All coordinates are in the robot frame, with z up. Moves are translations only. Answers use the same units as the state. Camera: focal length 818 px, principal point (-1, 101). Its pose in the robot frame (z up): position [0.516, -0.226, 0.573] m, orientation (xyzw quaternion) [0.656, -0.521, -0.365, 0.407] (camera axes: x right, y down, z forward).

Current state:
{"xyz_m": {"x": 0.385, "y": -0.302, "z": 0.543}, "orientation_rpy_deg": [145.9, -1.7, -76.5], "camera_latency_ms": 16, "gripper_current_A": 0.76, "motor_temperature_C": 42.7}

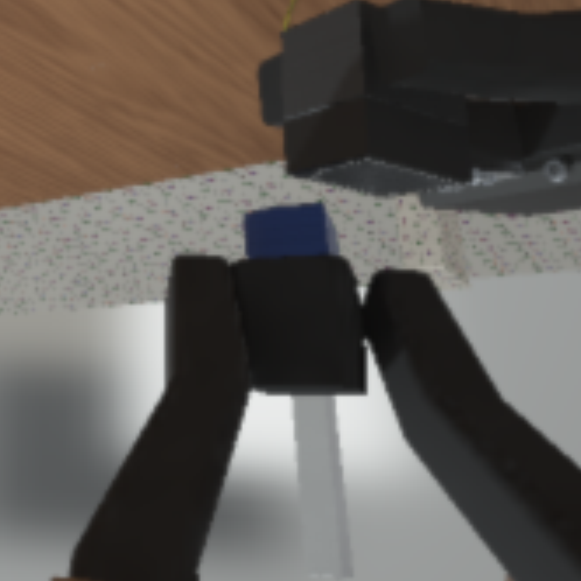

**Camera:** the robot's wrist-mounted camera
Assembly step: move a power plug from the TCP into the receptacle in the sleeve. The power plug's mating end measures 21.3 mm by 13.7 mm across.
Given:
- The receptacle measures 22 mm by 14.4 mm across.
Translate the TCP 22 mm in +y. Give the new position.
{"x": 0.385, "y": -0.280, "z": 0.543}
